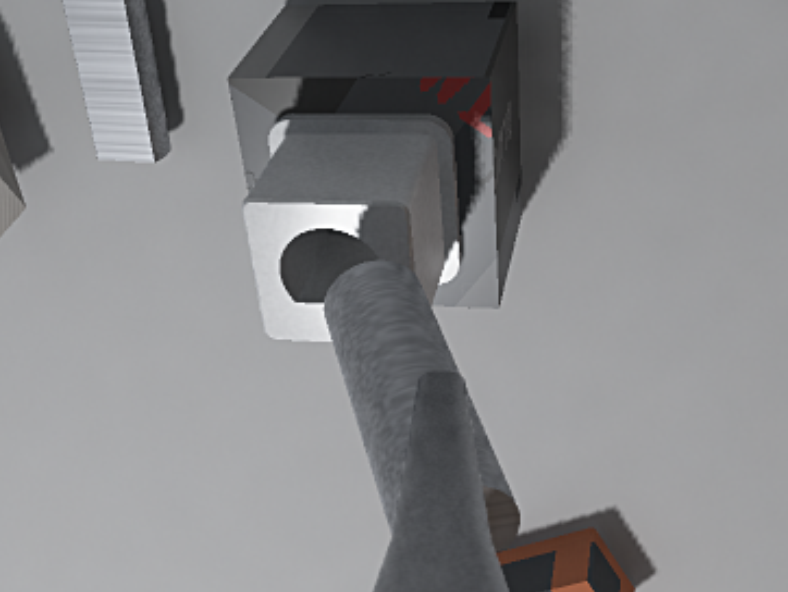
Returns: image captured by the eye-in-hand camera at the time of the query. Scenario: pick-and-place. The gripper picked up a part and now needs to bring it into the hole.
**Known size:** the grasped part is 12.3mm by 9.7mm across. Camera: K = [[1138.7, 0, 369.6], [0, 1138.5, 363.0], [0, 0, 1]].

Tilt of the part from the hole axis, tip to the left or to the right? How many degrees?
Left, 23.7 deg
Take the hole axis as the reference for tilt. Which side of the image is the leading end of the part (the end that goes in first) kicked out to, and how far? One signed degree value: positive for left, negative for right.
23.7°
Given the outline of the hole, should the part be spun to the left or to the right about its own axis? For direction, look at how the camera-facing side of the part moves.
Left
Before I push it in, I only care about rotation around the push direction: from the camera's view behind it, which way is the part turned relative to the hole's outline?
Clockwise
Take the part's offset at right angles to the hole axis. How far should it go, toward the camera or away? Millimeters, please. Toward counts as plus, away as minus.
-3.6 mm
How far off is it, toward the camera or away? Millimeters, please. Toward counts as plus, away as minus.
+3.6 mm
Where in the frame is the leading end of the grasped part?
(373, 303)
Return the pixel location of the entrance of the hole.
(332, 276)
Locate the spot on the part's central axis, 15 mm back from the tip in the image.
(402, 380)
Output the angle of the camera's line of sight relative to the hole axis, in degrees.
36.2 deg
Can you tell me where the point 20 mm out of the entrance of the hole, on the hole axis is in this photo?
(288, 370)
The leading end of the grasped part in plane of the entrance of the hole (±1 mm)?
No
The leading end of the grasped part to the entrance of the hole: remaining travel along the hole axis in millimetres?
6.7 mm
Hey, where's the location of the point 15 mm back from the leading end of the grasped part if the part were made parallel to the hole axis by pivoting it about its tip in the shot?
(343, 378)
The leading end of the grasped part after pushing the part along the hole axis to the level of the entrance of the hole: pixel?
(385, 273)
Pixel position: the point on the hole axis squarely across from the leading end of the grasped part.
(318, 305)
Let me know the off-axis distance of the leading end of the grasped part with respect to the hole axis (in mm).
7.1 mm
